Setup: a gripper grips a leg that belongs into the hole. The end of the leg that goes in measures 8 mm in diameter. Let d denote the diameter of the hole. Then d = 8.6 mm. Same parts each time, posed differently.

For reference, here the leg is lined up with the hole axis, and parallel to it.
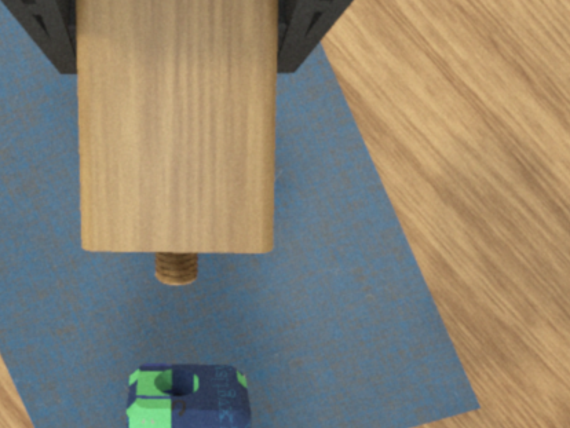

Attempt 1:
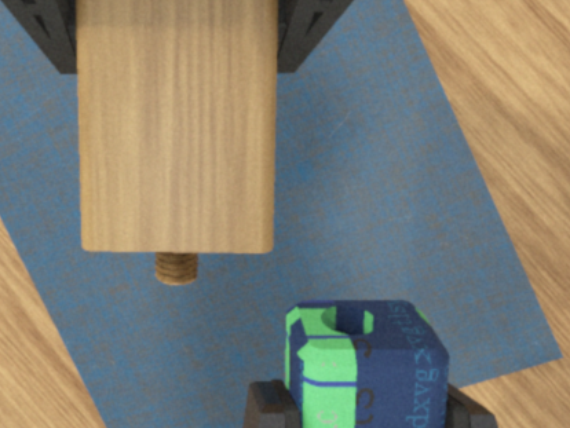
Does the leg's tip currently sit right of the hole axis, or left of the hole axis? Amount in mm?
left, 29.0 mm

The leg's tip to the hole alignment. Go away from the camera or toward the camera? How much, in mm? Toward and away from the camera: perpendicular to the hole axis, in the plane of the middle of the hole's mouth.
toward, 11.2 mm
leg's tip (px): (176, 276)
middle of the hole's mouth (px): (348, 319)

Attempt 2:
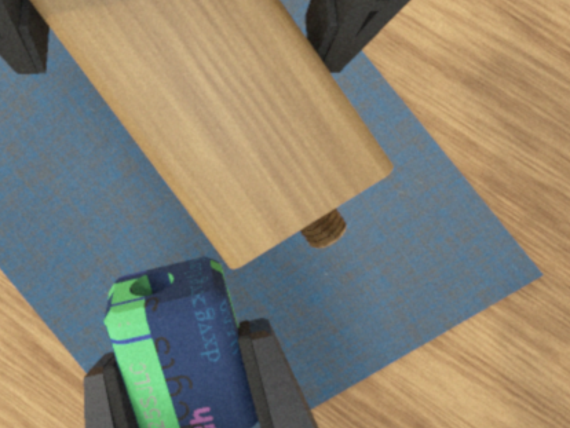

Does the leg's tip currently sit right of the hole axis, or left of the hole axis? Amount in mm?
right, 33.9 mm

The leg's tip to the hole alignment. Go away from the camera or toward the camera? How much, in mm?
away, 0.9 mm
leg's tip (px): (328, 234)
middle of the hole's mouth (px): (151, 283)

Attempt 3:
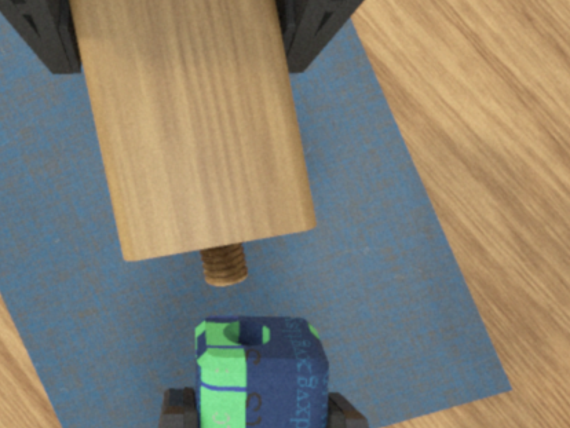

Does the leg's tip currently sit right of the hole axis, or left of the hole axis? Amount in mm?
left, 3.7 mm
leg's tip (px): (227, 277)
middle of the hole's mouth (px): (246, 333)

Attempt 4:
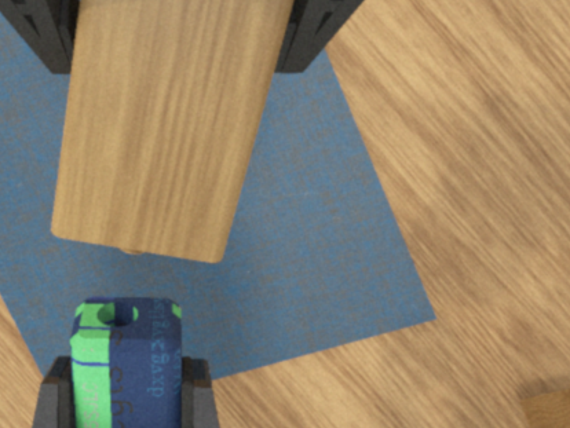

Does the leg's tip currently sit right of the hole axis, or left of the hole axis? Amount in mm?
right, 3.6 mm

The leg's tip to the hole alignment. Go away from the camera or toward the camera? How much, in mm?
0.0 mm
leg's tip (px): (132, 241)
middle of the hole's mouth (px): (117, 314)

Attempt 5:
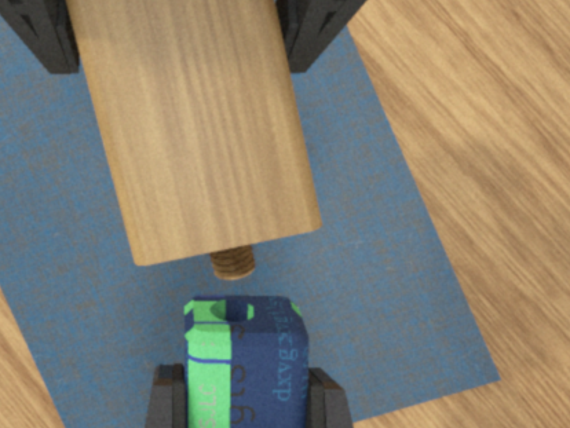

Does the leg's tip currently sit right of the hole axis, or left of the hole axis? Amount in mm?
right, 0.4 mm

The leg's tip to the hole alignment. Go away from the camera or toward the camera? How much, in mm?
away, 3.9 mm
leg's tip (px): (235, 269)
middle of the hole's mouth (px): (232, 310)

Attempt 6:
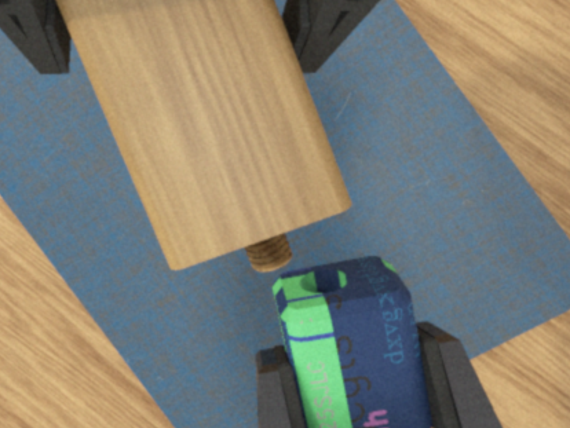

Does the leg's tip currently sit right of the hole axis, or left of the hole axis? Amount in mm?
left, 8.2 mm
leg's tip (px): (272, 260)
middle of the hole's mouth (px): (323, 281)

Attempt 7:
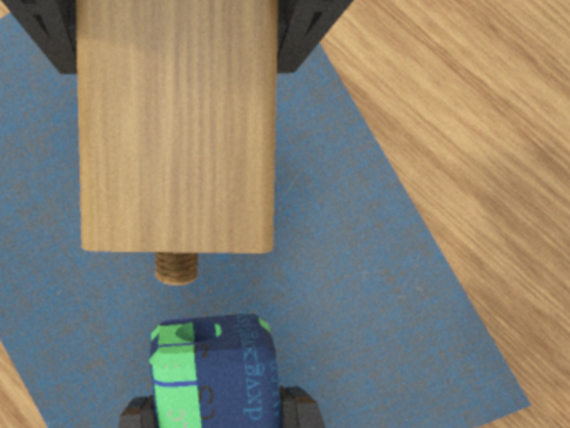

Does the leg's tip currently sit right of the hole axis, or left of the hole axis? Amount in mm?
left, 3.0 mm

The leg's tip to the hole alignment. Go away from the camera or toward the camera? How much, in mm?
away, 1.6 mm
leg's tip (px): (176, 276)
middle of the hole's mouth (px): (198, 331)
